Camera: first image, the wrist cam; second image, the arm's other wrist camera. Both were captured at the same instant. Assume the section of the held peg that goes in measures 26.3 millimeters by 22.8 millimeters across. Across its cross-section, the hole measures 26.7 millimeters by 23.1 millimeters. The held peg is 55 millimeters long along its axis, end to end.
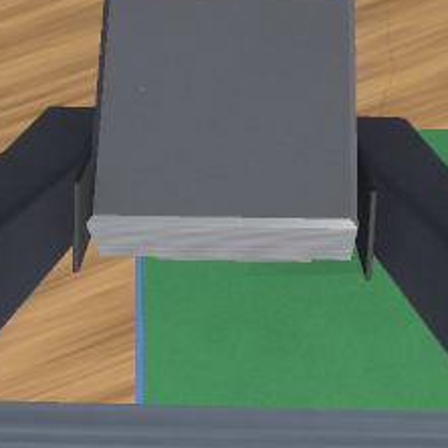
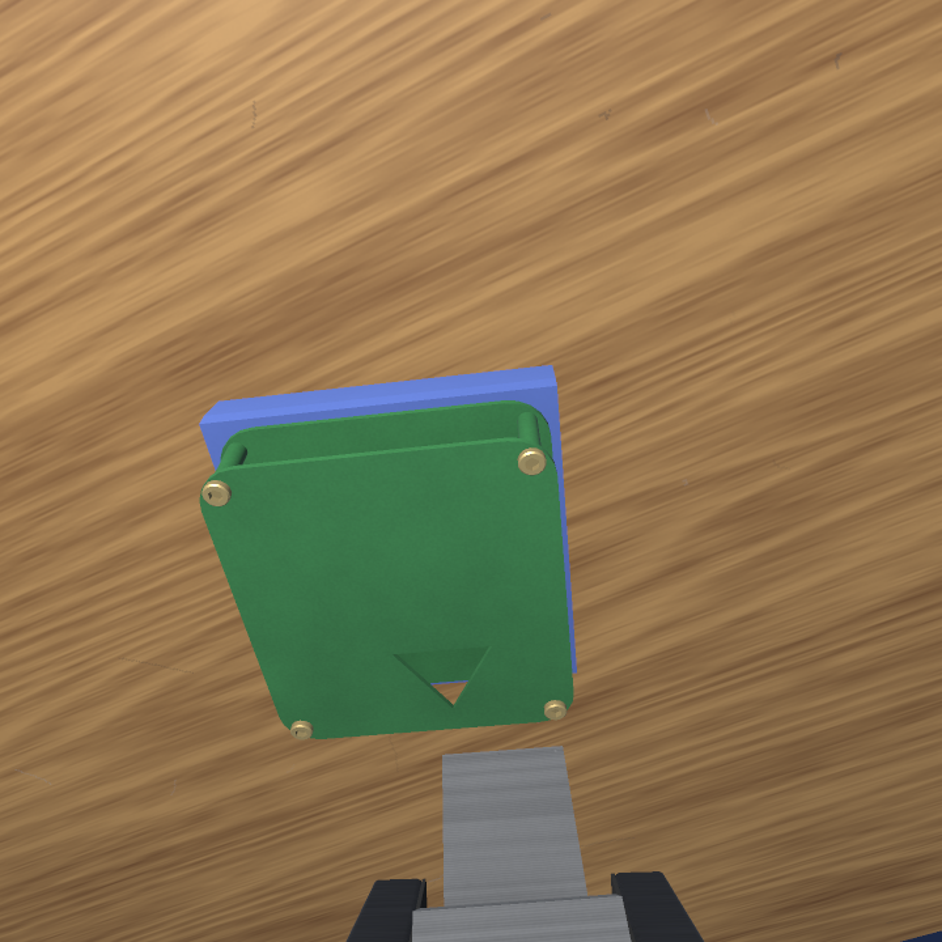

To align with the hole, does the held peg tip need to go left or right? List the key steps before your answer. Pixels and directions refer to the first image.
Tip at (236, 218), hole at (304, 238)
Gap along the axis ≈ 38.2 mm
Pushed straight in, it lands at (232, 274)
Its miss has a component of 64.8 px left
Scale that way ≈ 4.83 px/mm
Offset = 64.8 / 4.83 = 13.4 mm
=> right
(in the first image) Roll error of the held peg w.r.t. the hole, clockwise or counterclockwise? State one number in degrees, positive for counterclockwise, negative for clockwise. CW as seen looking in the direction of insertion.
-4
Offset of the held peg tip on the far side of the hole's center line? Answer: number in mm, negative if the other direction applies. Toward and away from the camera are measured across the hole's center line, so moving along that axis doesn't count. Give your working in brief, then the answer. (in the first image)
The first image: tip at (236, 218), hole at (304, 238)
The second image: tip at (503, 772), hole at (445, 670)
Let g be the gap along the axis, d the offset away from the first image's camera, and s the offset to the right in the first image
s ≈ -13.4 mm
In the first image it looks 0.4 mm out along the axis: 0.29 g + 0.95 d + 0.09 s = 0.4
In the second image it looks 21.5 mm out along the axis: 0.73 g + 0.68 d - 0.02 s = 21.5
Solving: g = 38.4 mm, d = -10.0 mm
=> -10.0
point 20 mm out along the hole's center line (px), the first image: (311, 209)
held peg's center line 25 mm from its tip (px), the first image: (232, 172)
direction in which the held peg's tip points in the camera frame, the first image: [0.00, 0.40, 0.92]
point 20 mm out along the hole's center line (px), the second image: (443, 731)
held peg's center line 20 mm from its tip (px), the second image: (511, 857)
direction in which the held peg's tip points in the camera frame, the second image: [-0.04, -0.54, 0.84]
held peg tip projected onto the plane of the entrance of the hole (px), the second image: (499, 647)
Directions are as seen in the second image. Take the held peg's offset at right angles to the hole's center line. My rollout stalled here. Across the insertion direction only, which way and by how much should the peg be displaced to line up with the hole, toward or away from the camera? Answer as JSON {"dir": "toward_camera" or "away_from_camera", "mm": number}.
{"dir": "away_from_camera", "mm": 8.9}
